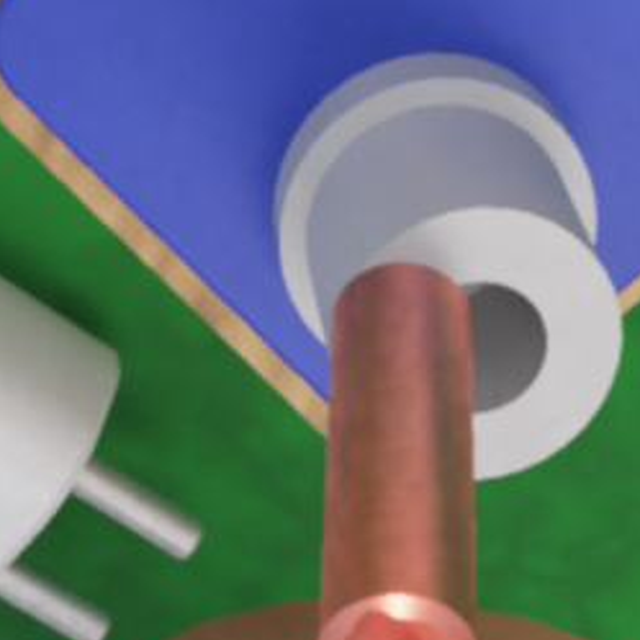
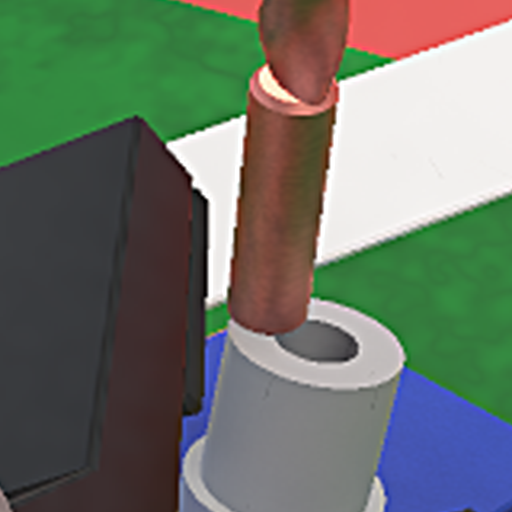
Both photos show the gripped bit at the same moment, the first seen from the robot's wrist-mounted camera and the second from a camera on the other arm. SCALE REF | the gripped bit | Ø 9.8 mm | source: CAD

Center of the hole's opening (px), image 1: [477, 349]
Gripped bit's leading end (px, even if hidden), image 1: [402, 310]
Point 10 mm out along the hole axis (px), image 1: [499, 413]
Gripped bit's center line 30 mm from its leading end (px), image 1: [398, 615]
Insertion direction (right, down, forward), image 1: [-0.12, -0.61, 0.79]
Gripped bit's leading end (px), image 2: [266, 312]
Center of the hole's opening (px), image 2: [316, 340]
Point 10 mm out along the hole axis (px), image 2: [333, 266]
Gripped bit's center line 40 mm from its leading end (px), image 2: [301, 35]
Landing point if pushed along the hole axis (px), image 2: [264, 321]
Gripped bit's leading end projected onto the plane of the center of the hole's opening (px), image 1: [400, 303]
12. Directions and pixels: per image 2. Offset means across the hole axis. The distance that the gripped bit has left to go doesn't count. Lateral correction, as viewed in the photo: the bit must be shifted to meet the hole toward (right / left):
Right
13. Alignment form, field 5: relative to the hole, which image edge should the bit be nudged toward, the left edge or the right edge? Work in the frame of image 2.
Right edge
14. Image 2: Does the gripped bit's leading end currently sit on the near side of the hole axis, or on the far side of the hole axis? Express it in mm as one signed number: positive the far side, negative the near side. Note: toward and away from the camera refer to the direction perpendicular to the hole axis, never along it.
2.0
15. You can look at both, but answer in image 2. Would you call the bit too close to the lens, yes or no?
No
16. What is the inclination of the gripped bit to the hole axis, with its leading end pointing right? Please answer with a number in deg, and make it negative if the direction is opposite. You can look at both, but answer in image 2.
3.4
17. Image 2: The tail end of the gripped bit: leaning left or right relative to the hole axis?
Left
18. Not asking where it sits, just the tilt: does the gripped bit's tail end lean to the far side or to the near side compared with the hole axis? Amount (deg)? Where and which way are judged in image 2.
Near side, 14.9 degrees
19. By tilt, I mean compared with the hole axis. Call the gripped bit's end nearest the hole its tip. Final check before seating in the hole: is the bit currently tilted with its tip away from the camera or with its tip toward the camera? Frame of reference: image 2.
It is tilted with its tip 14.9° away from the camera.
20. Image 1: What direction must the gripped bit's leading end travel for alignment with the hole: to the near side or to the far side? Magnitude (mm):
Far side, 5.3 mm
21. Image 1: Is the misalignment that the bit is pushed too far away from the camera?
No
